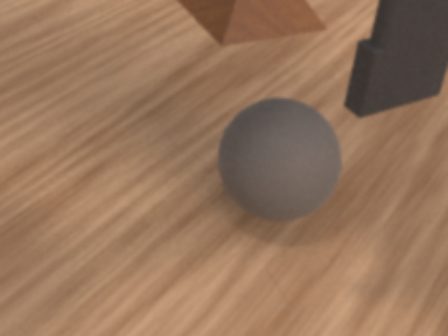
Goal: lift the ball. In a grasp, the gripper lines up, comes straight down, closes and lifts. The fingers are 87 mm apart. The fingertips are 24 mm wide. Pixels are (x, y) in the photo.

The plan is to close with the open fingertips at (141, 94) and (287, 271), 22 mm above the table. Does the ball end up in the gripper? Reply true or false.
false
